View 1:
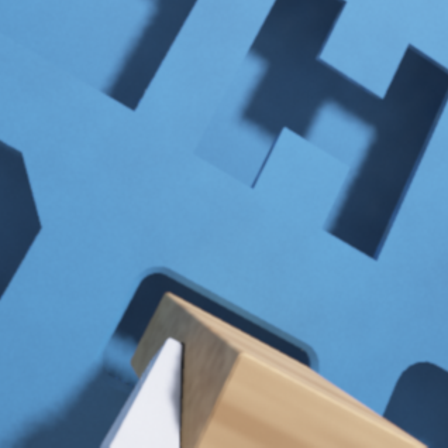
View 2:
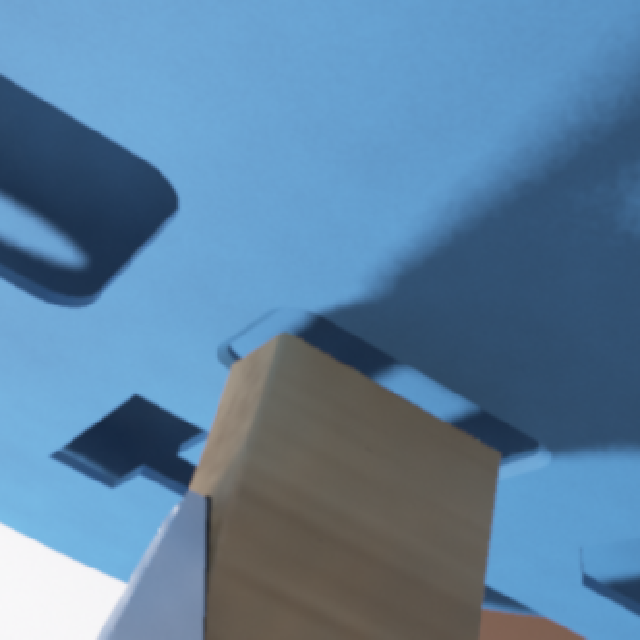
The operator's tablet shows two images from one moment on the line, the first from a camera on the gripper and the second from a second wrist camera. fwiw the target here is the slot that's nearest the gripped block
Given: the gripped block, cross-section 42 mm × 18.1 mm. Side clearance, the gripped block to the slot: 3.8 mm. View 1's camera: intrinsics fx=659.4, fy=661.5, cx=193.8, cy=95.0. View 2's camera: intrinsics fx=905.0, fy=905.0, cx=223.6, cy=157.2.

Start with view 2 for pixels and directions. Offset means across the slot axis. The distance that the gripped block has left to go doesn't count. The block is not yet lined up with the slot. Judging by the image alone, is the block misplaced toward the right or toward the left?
Toward the left
